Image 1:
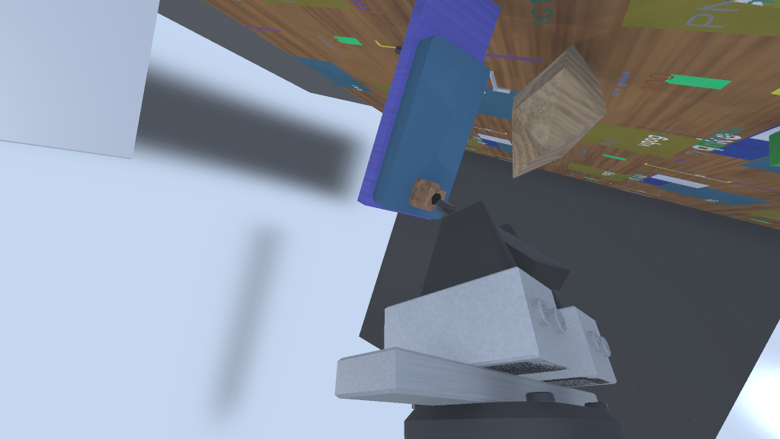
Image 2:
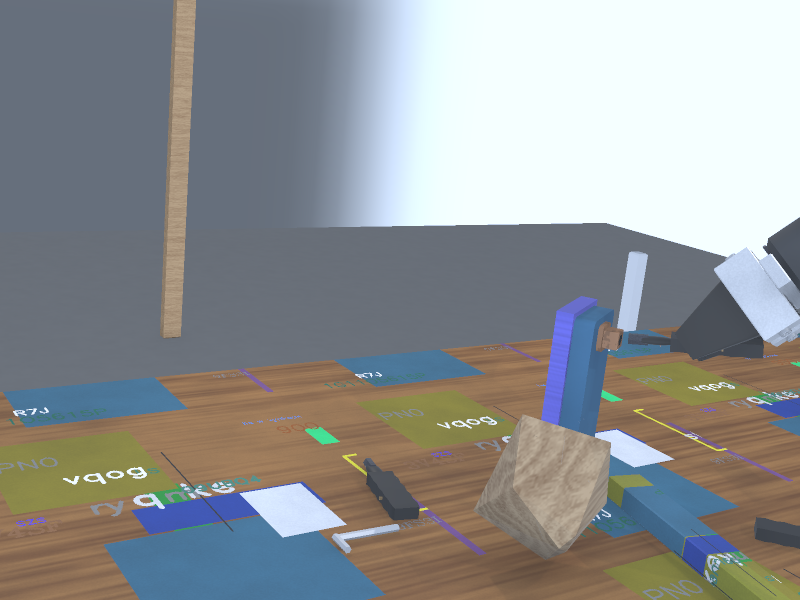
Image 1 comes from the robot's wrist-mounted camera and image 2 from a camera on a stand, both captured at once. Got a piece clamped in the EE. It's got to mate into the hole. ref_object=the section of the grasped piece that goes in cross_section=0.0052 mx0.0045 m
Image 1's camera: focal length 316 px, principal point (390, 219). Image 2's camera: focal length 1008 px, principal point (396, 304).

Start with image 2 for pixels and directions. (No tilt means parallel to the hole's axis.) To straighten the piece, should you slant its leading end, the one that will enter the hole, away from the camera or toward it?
away
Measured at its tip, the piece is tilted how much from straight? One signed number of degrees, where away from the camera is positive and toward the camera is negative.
-8.5°
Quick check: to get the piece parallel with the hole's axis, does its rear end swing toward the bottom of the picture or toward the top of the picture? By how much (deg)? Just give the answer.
8.0 degrees down
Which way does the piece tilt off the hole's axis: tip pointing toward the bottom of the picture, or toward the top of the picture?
down
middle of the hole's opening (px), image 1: (436, 199)
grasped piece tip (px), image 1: (440, 204)
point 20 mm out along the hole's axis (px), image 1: (470, 212)
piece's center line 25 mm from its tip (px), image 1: (473, 227)
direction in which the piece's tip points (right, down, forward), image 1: [-0.31, -0.34, 0.88]
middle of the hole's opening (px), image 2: (620, 340)
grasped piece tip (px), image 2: (628, 338)
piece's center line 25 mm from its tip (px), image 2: (684, 342)
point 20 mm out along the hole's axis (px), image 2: (663, 349)
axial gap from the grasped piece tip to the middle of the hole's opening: 3.6 mm
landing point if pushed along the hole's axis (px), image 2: (620, 336)
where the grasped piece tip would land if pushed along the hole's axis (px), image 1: (434, 202)
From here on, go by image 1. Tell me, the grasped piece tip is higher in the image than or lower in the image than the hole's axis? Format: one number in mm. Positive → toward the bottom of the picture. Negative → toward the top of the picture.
1.6
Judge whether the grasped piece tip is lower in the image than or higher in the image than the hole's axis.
lower
